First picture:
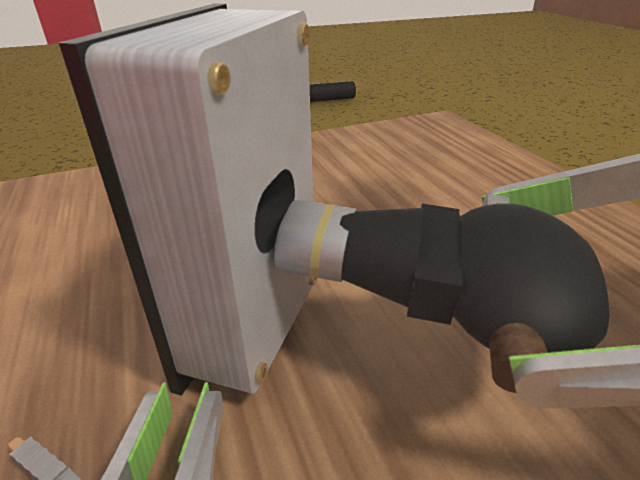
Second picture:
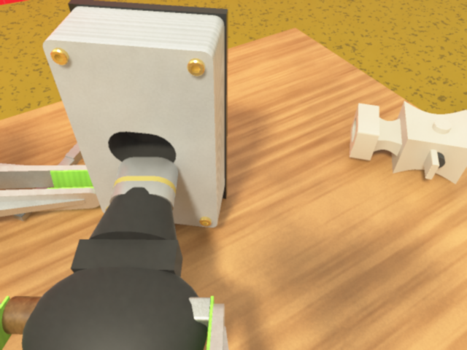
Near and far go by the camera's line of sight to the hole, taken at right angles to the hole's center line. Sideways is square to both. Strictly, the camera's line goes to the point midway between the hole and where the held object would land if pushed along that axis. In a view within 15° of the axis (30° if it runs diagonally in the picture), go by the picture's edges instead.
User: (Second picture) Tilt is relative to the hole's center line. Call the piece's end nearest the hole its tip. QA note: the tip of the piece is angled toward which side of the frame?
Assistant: Left
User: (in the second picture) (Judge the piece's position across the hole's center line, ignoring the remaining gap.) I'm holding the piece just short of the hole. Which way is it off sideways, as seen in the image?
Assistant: Right.
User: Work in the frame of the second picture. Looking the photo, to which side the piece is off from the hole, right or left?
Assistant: Right
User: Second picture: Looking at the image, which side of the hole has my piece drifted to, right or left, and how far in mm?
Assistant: Right, 5.4 mm
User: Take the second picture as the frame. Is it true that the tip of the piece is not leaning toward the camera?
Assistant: No
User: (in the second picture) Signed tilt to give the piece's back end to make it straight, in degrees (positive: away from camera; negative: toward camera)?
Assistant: -1.8°
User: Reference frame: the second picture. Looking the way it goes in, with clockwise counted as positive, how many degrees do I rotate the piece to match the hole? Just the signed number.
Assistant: +2.2
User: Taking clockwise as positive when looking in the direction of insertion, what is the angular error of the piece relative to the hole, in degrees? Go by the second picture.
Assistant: -2.2°
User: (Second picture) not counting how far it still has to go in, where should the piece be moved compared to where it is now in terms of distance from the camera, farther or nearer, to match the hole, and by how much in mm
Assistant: nearer, 7.3 mm
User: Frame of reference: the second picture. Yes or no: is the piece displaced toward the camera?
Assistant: No
